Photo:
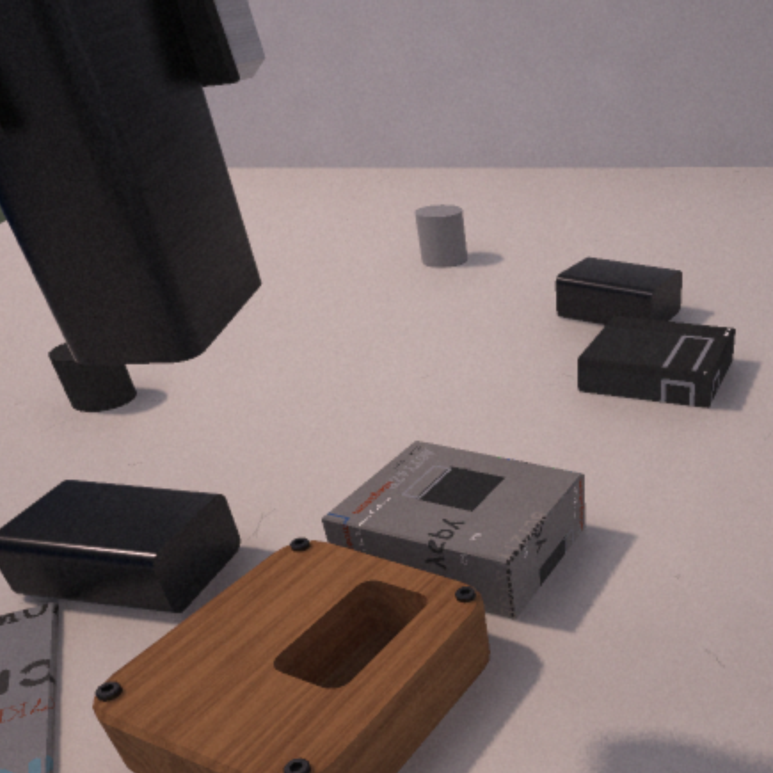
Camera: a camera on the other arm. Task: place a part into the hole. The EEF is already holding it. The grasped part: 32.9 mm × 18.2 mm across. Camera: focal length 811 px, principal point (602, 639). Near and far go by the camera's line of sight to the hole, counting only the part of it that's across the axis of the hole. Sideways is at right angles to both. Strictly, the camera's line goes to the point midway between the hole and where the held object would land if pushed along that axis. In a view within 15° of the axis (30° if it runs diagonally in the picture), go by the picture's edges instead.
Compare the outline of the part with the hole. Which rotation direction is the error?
Counterclockwise
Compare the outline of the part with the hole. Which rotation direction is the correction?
Clockwise
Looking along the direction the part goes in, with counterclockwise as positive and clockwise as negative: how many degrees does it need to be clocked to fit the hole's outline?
-25°
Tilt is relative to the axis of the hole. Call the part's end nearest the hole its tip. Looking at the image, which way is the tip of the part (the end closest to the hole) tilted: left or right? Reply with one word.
right
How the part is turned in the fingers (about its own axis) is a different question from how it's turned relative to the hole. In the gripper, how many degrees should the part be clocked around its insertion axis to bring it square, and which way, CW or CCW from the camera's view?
25° CW
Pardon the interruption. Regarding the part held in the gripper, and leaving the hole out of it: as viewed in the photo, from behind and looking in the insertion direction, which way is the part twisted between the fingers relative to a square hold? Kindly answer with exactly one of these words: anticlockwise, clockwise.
anticlockwise
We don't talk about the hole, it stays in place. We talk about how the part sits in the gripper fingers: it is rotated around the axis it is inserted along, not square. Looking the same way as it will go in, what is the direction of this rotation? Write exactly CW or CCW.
CCW
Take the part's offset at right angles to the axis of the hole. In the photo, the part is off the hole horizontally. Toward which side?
The left side
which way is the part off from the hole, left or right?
left
